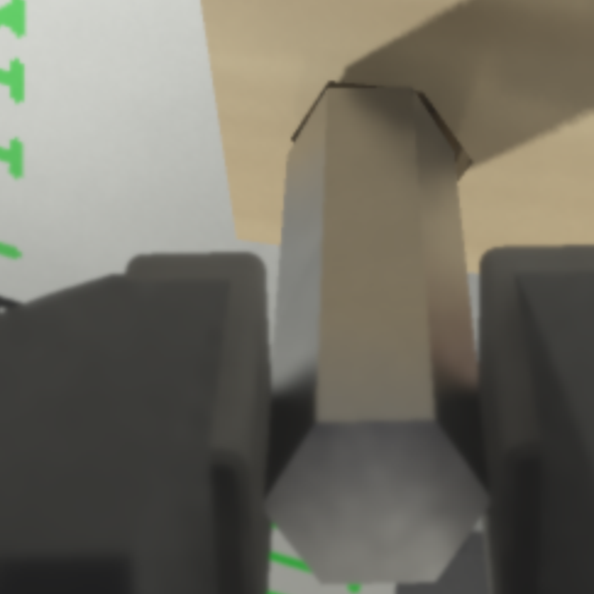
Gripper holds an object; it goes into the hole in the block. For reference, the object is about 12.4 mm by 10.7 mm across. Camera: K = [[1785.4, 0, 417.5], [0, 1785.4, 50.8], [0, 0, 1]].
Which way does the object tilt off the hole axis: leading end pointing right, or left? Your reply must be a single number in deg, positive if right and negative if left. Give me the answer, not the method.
-11
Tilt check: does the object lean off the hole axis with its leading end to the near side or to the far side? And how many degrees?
19° to the far side
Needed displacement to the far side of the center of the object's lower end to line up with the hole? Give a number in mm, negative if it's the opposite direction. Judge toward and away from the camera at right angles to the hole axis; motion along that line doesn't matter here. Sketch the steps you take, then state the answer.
Leading end at (370, 153), hole at (380, 150)
Gap along the axis ≈ 2.3 mm
Pushed straight in, it lands at (378, 133)
Its miss has a component of 14.6 px to the near side
Scale that way ≈ 9.64 px/mm
Offset = 14.6 / 9.64 = 1.5 mm
=> 1.5
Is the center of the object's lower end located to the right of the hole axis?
No
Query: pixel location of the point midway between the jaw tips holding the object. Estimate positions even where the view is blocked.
(374, 369)
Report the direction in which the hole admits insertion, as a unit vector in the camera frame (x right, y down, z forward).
[0.24, -0.60, 0.76]
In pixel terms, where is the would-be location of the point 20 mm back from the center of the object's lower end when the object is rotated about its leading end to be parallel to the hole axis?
(290, 349)
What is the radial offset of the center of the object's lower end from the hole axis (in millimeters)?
1.6
